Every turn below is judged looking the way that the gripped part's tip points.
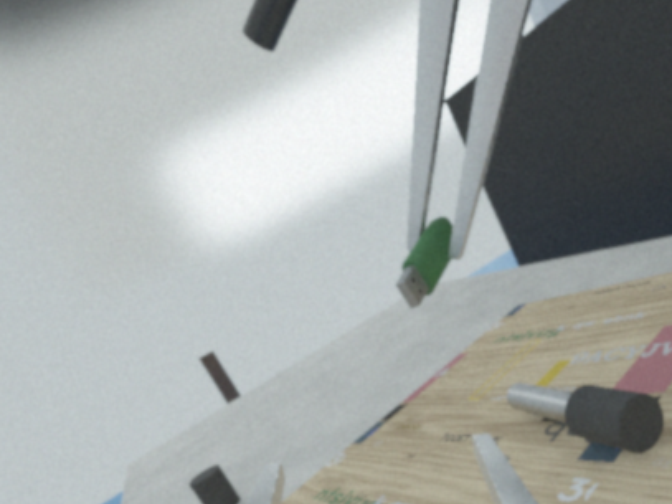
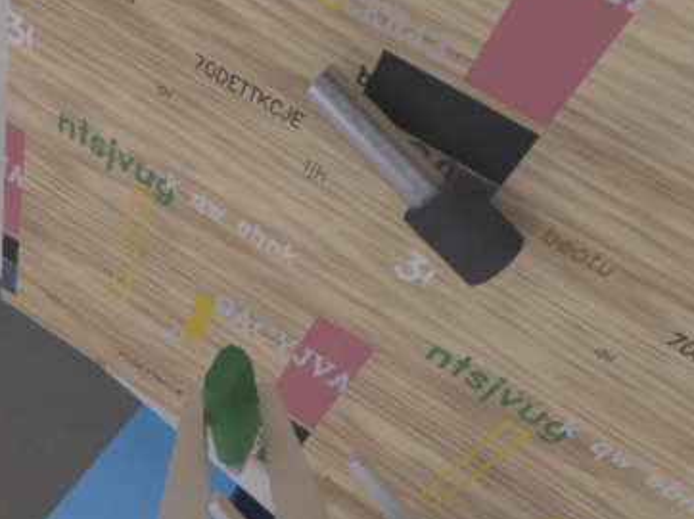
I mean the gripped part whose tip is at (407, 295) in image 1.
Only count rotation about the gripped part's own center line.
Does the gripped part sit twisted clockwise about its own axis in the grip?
Yes
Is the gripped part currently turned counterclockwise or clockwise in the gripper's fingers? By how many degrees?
Clockwise, 31.6°
